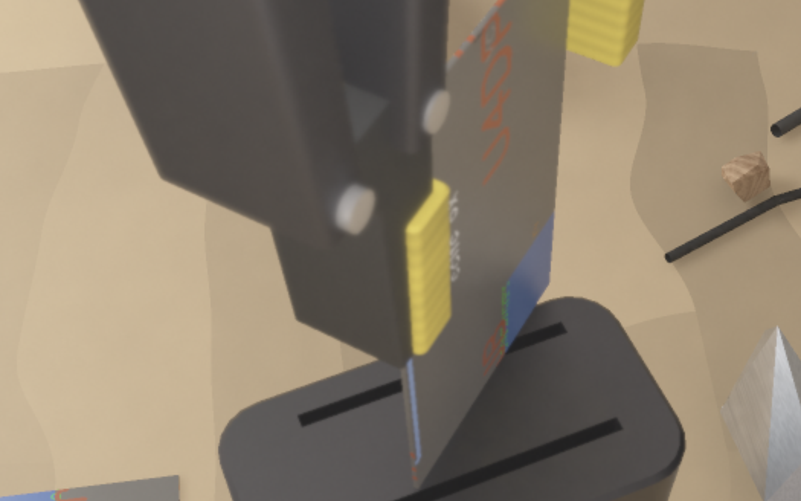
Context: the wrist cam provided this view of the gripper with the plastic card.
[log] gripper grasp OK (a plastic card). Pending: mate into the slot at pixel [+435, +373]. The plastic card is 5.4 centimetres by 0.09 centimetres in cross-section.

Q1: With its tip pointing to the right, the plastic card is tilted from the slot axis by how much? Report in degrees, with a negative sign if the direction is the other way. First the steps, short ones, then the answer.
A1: Tip at (485, 380)
50 mm back along its center line: (485, 205)
If it were straight, that would be at (491, 210)
The difference has a component of 6.7 px to the left
At about 6.35 px/mm, that's 6.7 / 6.35 = 1.1 mm
Its tail end leans asin(1.1 / 50) = 1° that way, so its tip points to the right
So: 1
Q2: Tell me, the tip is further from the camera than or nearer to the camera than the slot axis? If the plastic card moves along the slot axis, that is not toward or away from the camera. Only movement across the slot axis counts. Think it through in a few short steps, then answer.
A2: Tip at (485, 380), slot at (435, 373)
Gap along the axis ≈ 0.5 mm
Pushed straight in, it lands at (485, 381)
Its miss has a component of 8.1 px nearer to the camera
Scale that way ≈ 4.34 px/mm
Offset = 8.1 / 4.34 = 1.9 mm
So: nearer
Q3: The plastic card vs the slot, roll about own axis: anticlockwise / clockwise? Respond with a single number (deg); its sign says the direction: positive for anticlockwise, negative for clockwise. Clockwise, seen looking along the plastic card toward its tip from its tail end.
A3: 38
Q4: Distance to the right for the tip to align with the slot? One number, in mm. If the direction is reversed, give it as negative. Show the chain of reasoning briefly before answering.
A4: Tip at (485, 380), slot at (435, 373)
Gap along the axis ≈ 0.5 mm
Pushed straight in, it lands at (485, 381)
Its miss has a component of 50.4 px to the right
Scale that way ≈ 5.13 px/mm
Offset = 50.4 / 5.13 = 9.8 mm
So: -9.8
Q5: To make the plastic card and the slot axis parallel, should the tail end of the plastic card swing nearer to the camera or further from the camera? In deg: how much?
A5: nearer, 1°
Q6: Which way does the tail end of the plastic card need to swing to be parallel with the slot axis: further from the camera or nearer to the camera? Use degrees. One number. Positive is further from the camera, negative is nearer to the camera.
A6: -1
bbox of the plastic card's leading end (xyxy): [417, 287, 546, 483]
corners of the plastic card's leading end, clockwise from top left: (542, 287), (546, 288), (421, 483), (417, 481)
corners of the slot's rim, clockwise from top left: (297, 415), (561, 321), (567, 332), (301, 427)
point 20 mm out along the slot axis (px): (433, 313)
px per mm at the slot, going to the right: 5.1
